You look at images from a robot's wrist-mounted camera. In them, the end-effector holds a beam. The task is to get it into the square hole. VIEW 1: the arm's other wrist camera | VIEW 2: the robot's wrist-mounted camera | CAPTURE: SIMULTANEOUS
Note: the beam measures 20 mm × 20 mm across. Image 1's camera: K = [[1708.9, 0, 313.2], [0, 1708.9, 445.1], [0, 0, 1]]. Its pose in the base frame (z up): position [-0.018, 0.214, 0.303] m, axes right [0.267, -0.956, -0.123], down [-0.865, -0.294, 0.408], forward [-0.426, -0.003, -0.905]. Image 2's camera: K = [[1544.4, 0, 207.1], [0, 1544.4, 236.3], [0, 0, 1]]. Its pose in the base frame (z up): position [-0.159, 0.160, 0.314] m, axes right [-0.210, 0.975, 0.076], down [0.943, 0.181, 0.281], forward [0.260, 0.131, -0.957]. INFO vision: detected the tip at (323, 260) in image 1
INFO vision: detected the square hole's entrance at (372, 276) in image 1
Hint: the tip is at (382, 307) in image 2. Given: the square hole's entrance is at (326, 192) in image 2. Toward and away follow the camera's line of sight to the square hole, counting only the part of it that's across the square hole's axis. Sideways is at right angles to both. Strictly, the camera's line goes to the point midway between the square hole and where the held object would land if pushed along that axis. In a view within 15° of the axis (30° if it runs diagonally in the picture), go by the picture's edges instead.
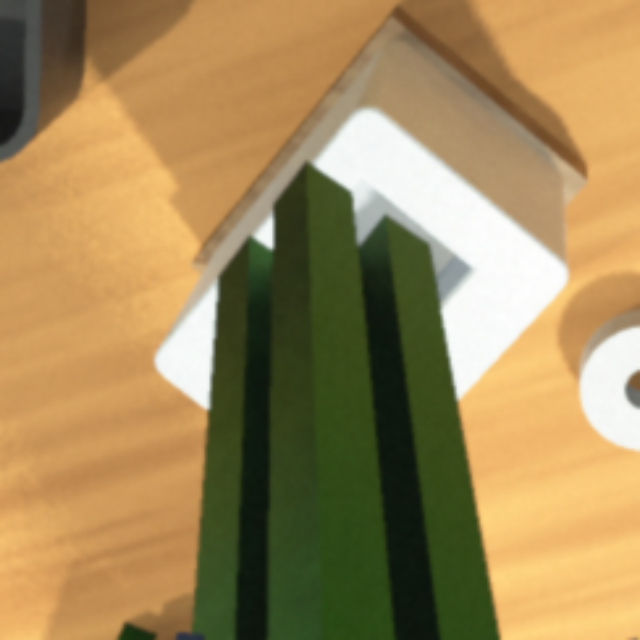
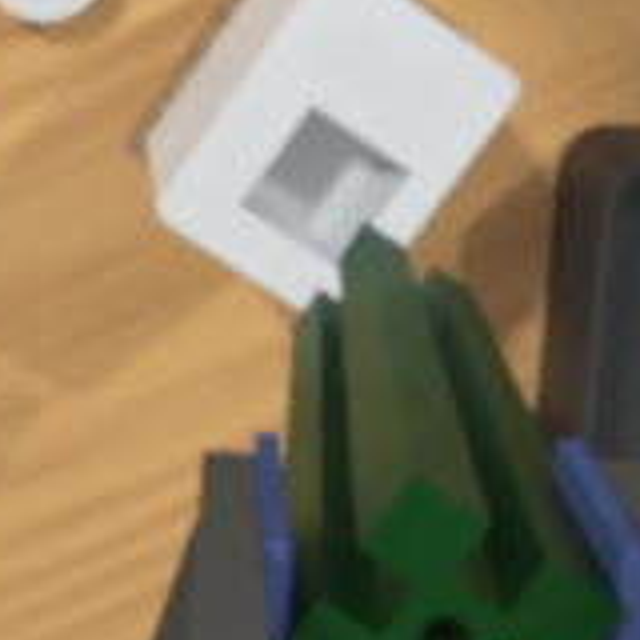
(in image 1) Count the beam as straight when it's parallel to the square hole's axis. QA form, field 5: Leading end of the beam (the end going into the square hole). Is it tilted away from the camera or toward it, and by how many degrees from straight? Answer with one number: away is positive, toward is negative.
-4°

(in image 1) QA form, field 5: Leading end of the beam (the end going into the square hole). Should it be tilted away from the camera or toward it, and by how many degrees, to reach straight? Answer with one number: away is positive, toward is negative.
4°

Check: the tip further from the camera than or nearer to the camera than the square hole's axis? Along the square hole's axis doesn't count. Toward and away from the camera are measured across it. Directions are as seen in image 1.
nearer

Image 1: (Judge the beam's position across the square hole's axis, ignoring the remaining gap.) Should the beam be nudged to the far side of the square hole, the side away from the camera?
Yes

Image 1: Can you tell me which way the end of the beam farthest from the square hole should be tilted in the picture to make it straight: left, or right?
Left

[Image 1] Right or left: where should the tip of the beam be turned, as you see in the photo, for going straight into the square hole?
right

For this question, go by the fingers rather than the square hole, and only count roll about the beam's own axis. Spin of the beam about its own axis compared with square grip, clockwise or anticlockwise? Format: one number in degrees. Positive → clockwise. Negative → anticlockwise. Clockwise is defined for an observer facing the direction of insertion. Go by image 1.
32
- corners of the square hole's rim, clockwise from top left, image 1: (361, 178), (472, 269), (382, 369), (273, 283)
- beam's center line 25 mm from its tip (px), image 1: (327, 349)
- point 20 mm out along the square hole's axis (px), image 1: (359, 322)
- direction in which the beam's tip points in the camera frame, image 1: [-0.02, -0.52, 0.86]
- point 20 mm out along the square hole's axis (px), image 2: (345, 224)
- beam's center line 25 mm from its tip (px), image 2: (389, 347)
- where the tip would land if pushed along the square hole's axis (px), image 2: (351, 254)
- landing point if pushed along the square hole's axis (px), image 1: (346, 200)
